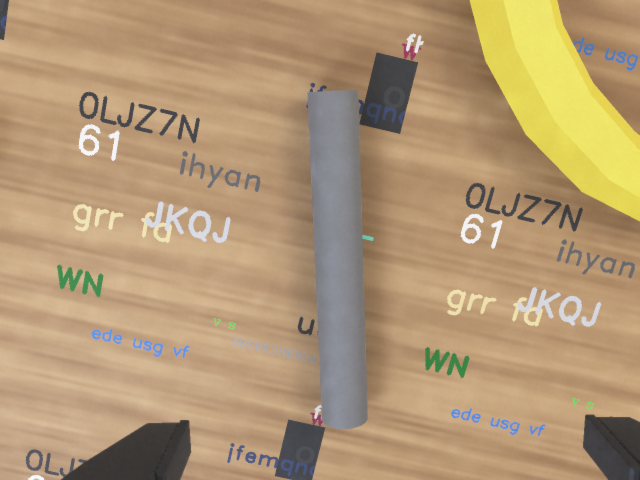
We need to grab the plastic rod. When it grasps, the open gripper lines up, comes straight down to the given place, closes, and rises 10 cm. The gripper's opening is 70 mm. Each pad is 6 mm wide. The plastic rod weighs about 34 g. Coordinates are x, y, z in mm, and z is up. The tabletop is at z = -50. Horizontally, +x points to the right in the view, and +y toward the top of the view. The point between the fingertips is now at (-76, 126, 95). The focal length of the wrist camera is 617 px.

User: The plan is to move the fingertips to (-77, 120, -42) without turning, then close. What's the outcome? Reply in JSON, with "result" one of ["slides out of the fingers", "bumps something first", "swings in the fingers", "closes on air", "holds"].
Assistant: {"result": "holds"}

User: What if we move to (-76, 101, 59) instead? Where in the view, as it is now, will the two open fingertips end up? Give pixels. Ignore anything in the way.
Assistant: (226, 454) and (513, 451)
